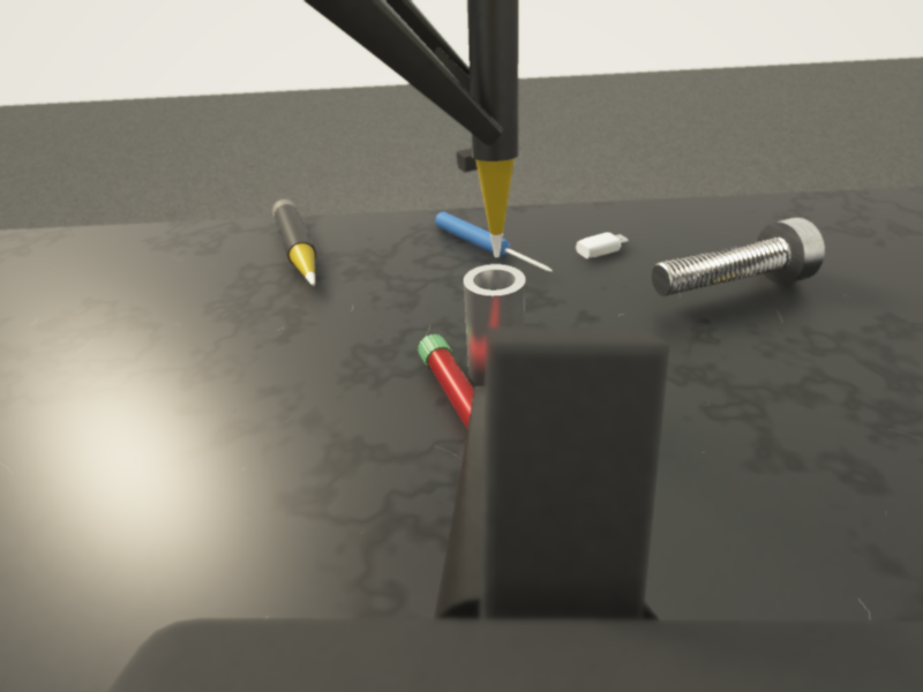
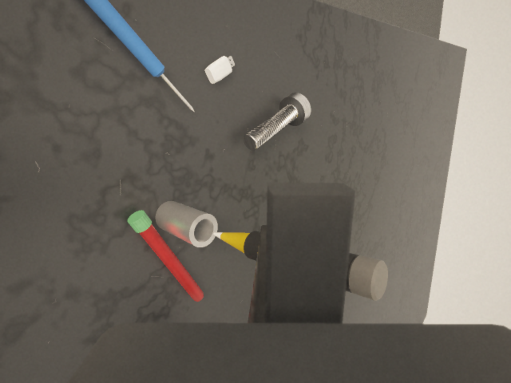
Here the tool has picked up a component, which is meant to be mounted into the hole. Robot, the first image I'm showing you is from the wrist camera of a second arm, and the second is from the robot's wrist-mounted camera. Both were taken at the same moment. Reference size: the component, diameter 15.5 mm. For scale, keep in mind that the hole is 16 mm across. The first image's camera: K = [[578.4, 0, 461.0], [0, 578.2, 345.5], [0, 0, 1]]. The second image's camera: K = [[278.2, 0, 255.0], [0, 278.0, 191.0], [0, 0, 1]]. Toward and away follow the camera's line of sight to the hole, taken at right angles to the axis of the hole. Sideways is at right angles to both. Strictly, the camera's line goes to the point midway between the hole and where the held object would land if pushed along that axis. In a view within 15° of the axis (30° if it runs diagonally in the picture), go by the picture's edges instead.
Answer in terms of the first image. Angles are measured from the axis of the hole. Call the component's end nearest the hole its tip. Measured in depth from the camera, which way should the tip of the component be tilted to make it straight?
Away from the camera
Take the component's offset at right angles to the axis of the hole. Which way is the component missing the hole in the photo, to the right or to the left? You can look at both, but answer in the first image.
It's missing it to the right.
